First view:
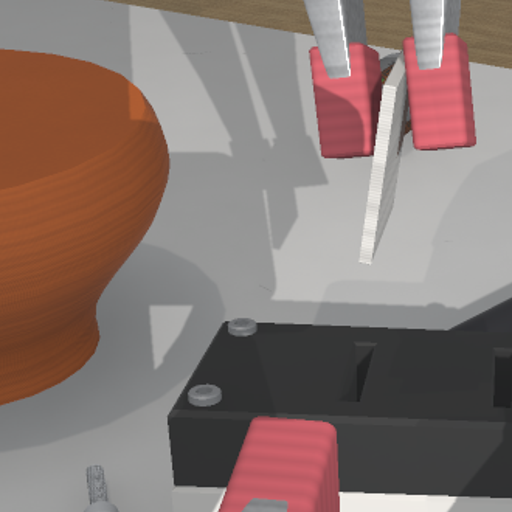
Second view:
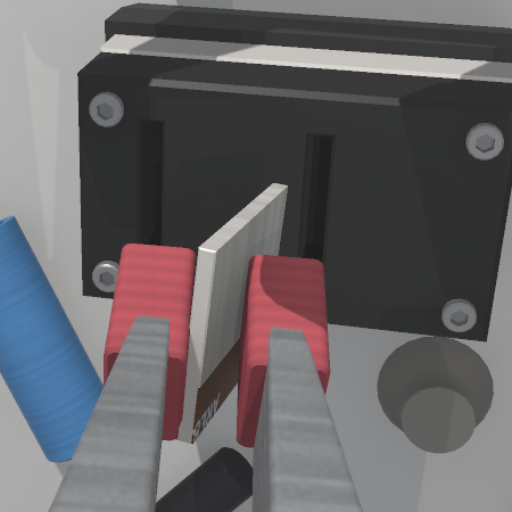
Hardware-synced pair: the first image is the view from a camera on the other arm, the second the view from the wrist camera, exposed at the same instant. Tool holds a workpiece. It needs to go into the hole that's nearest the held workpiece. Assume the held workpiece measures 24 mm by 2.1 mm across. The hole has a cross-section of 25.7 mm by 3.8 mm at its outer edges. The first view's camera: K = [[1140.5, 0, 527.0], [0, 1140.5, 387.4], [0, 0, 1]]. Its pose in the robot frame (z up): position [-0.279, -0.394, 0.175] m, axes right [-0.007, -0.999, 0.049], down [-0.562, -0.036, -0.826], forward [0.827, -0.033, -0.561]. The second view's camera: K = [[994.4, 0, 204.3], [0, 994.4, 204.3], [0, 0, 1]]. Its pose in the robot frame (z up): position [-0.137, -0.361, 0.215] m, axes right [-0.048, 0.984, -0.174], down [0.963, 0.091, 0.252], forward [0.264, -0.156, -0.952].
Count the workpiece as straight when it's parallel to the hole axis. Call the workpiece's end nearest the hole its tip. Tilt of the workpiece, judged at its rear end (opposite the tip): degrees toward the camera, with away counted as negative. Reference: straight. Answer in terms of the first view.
8°
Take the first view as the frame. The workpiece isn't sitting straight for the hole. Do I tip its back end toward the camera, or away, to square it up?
Away
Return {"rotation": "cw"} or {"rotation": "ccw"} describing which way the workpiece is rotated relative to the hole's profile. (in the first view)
{"rotation": "cw"}
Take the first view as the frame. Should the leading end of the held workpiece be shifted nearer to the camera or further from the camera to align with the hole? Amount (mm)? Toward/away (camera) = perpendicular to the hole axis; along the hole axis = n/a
further, 4 mm
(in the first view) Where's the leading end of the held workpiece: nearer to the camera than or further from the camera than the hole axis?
nearer
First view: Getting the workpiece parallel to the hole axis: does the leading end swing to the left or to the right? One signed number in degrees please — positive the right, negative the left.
+8
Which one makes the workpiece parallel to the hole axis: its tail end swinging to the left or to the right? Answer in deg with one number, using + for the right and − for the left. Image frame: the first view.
-8
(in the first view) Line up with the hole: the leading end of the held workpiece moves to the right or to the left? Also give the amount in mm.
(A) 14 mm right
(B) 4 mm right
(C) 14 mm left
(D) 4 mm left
D
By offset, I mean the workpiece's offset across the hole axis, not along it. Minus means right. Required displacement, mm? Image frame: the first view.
4 mm
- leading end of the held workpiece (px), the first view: [376, 234]
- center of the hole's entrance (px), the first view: [357, 370]
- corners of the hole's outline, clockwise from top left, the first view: [356, 343], [374, 343], [359, 400], [338, 399]
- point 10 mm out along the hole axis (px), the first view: [356, 323]
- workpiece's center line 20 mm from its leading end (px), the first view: [391, 130]
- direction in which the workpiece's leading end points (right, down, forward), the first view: [-0.20, 0.82, 0.54]
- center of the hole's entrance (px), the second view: [315, 208]
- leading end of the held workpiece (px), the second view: [269, 264]
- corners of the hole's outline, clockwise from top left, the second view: [309, 136], [332, 138], [320, 277], [299, 275]
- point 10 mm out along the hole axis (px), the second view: [310, 233]
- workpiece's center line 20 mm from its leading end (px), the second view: [227, 312]
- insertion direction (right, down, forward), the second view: [0.18, -0.38, 0.91]
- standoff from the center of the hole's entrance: 29 mm
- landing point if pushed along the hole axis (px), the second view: [290, 189]
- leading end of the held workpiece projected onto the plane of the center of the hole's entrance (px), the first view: [378, 378]
